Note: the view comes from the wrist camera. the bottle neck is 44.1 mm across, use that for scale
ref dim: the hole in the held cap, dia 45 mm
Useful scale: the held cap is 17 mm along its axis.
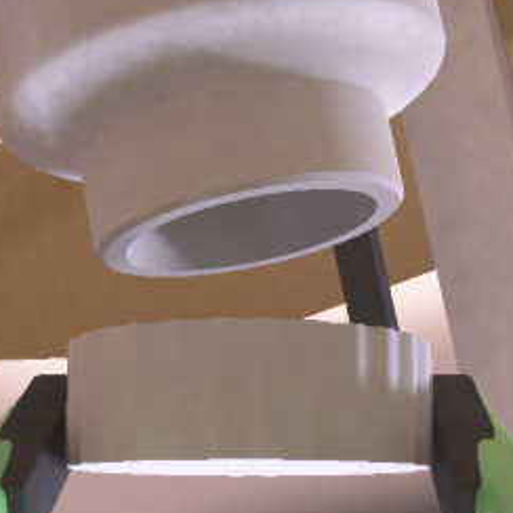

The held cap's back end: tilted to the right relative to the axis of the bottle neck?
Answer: No

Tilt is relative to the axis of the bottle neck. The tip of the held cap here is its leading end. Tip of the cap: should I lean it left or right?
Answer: Left.

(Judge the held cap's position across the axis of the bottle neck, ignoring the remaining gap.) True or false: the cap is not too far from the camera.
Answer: False

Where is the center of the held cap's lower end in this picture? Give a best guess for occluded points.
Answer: (250, 348)

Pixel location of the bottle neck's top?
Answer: (252, 233)

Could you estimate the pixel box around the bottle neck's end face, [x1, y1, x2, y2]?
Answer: [103, 181, 399, 276]

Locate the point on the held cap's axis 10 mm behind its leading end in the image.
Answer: (250, 418)

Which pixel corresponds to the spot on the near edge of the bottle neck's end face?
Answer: (245, 191)

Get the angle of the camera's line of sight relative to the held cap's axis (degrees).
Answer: 82°

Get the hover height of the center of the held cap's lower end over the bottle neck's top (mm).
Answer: 15.7 mm

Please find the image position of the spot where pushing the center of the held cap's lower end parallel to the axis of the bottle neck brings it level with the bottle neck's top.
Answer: (228, 242)
